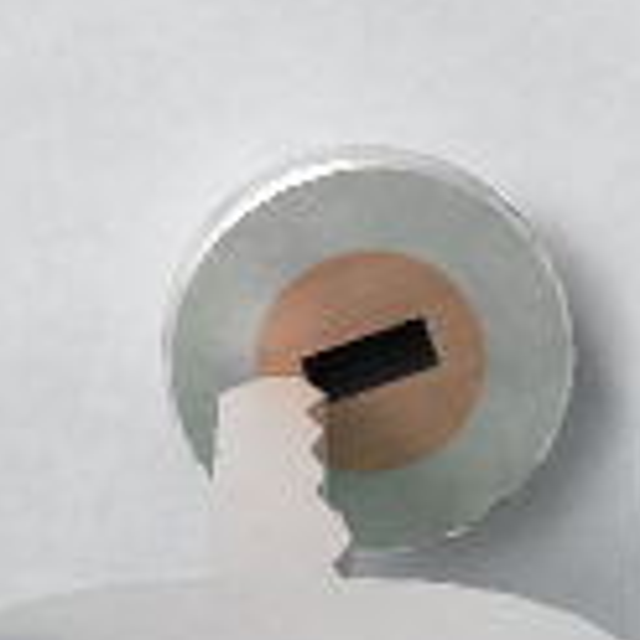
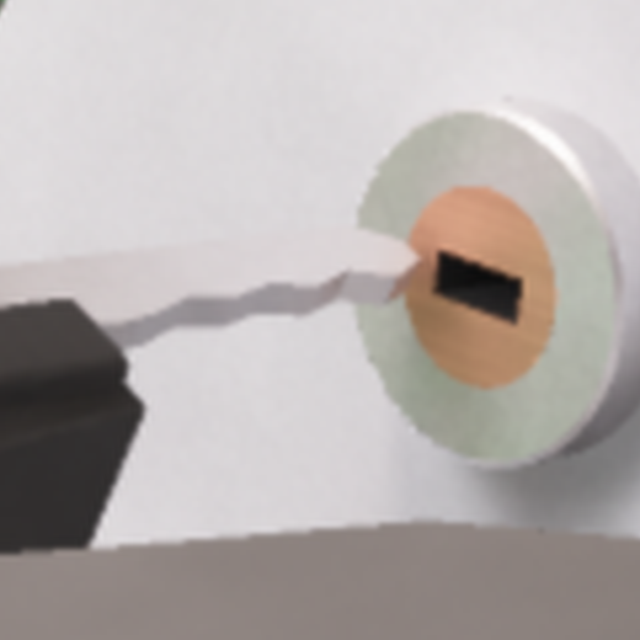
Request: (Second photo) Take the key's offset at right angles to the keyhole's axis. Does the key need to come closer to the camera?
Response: Yes.
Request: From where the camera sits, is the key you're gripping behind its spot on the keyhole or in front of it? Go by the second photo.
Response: Behind
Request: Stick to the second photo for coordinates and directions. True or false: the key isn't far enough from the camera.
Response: False
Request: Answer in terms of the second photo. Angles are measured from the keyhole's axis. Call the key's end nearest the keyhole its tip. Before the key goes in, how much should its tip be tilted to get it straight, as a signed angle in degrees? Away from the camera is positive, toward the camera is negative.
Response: +2.8°
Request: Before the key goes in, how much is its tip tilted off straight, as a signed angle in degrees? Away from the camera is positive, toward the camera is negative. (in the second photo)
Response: -2.8°
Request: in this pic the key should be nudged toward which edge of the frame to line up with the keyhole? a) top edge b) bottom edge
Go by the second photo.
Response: b
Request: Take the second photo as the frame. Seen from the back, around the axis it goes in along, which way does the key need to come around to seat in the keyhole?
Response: Counterclockwise
